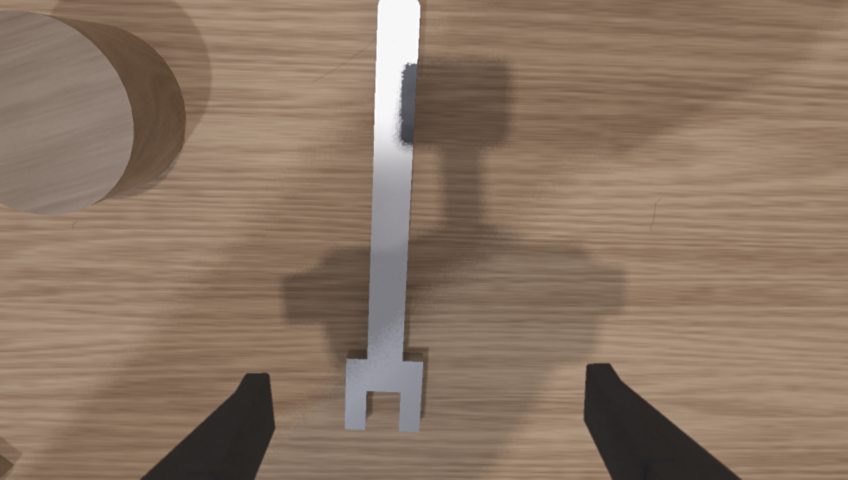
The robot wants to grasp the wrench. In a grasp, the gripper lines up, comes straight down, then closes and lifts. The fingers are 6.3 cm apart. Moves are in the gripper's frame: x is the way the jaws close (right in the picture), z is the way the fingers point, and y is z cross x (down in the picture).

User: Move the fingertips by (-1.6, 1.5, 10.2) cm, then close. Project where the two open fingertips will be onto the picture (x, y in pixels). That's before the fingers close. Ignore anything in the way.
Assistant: (300, 292) and (466, 287)

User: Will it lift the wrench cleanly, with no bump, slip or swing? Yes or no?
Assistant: No
